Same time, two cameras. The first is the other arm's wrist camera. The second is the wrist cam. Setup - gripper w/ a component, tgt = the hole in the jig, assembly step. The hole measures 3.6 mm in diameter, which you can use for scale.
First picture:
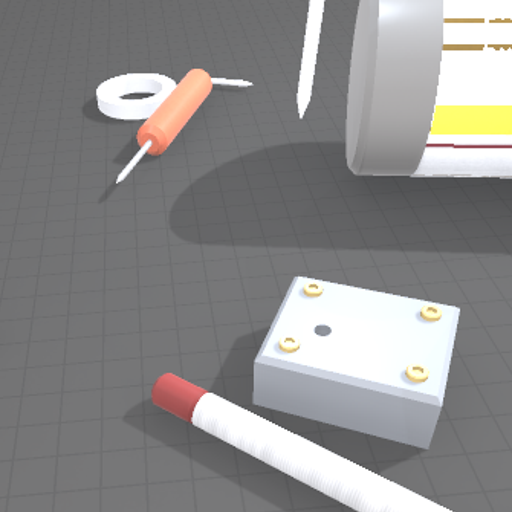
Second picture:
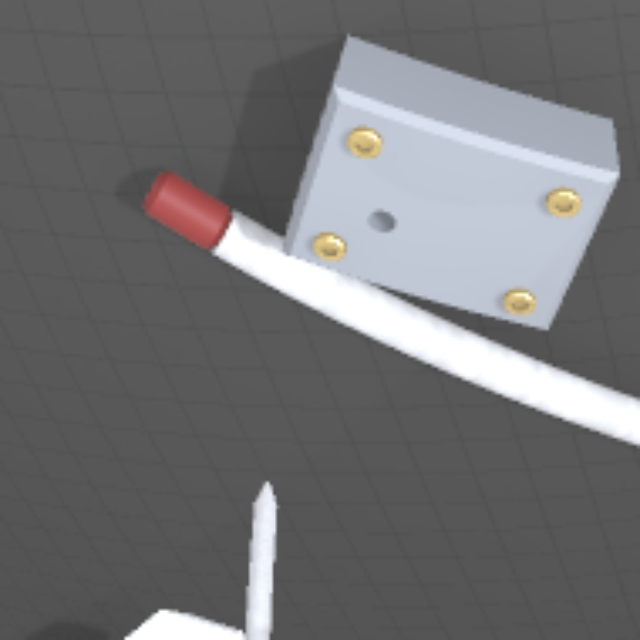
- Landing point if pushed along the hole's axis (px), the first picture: (285, 329)
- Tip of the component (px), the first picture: (300, 117)
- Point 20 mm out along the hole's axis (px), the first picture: (332, 248)

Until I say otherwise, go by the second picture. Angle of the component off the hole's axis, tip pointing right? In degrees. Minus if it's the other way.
-3.7

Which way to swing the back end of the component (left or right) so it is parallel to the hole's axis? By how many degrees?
Left, 3.7°
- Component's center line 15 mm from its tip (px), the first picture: (315, 15)
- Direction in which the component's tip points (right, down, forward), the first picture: [-0.02, 0.71, 0.70]
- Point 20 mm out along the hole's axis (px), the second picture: (366, 327)
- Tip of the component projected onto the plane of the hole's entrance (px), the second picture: (322, 216)
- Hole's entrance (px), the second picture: (382, 221)
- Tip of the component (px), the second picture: (267, 482)
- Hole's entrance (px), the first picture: (322, 330)
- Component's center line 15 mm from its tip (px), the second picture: (259, 603)
